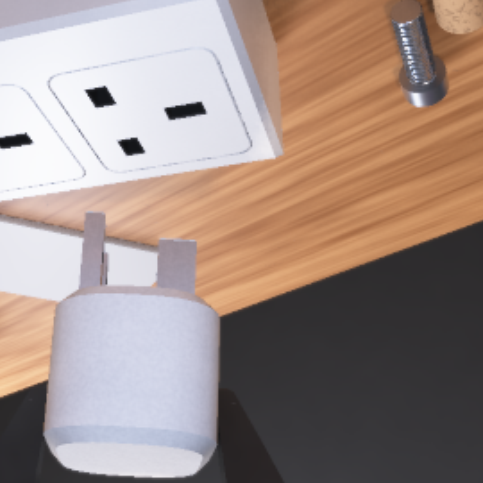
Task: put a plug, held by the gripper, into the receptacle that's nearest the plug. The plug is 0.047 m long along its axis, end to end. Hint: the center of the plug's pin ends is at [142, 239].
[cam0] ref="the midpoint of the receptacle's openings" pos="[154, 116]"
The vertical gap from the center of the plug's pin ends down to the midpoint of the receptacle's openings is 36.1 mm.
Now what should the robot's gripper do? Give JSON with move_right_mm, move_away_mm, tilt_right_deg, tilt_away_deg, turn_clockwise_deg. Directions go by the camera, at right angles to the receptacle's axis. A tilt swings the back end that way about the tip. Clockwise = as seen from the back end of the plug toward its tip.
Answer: {"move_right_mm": 2.5, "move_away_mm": 6.7, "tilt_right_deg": 2, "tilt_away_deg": -5, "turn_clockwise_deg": -19}
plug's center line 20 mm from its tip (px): [136, 330]
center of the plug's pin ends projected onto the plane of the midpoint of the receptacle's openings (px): [144, 99]
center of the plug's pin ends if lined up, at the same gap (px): [153, 253]
